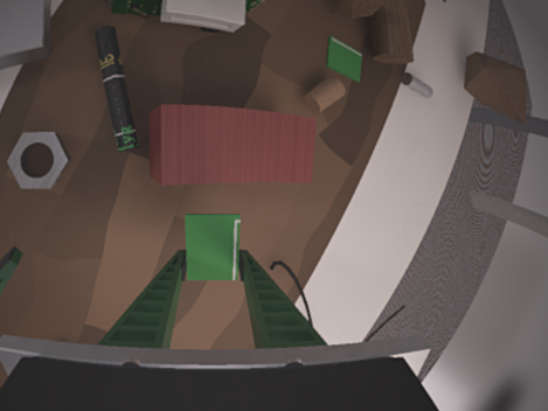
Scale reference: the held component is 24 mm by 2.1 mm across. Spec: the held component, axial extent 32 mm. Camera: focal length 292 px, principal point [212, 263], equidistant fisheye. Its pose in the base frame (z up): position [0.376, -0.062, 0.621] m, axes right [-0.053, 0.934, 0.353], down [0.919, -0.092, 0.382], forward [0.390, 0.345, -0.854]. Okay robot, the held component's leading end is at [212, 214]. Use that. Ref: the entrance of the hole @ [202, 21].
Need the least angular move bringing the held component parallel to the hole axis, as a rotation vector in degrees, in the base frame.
[0, 0, -3]
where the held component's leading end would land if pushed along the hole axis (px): [223, 22]
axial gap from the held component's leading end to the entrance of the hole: 86 mm
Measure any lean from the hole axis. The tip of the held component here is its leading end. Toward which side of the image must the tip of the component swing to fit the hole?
Right
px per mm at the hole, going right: 2.4
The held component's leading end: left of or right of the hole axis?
right
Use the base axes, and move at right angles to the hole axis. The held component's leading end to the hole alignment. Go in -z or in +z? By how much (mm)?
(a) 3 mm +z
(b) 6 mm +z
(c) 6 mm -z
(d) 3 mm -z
d
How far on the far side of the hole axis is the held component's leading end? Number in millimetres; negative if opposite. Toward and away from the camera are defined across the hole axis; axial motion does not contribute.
0
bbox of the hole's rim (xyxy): [172, 16, 231, 28]
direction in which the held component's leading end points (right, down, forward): [0.00, -0.91, -0.41]
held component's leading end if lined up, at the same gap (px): [192, 213]
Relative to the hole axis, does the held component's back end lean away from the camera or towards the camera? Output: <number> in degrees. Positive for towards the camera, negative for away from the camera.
-1
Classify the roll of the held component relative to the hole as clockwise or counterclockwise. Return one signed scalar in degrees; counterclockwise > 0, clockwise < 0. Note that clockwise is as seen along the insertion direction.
+21
